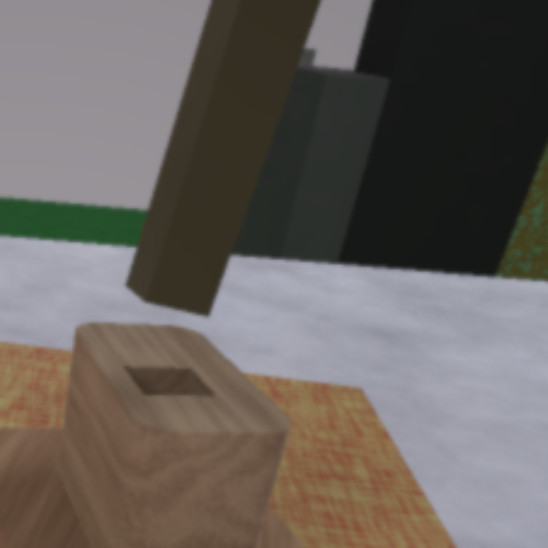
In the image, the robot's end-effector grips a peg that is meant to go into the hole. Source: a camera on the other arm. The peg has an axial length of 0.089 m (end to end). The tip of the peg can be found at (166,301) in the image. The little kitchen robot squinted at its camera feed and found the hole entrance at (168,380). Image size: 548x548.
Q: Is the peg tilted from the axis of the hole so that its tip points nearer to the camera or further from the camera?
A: nearer
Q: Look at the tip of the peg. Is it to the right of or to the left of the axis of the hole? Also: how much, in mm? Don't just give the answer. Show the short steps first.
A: Tip at (166,301), hole at (168,380)
Gap along the axis ≈ 18.3 mm
Pushed straight in, it lands at (151,379)
Its miss has a component of 16.8 px to the left
Scale that way ≈ 4.27 px/mm
Offset = 16.8 / 4.27 = 3.9 mm
Final answer: 3.9 mm left
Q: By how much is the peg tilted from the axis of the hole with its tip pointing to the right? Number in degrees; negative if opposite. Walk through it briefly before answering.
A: Tip at (166,301)
50 mm back along its center line: (249,47)
If it were straight, that would be at (214,38)
The difference has a component of 36.4 px to the right
At about 5.22 px/mm, that's 36.4 / 5.22 = 7.0 mm
Its back end leans asin(7.0 / 50) = 8° that way, so its tip points to the left
Final answer: -8
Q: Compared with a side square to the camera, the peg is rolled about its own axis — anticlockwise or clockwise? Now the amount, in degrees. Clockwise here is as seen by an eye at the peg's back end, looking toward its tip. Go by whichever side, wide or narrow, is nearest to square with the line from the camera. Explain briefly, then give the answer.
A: Across its tip, its midline runs from (134,293) to (196,308)
Square to the camera, that would run from (133,291) to (198,311)
So it's rolled about 22° anticlockwise
Final answer: 22 degrees anticlockwise
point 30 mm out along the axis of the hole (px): (194,248)
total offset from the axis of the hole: 4.0 mm
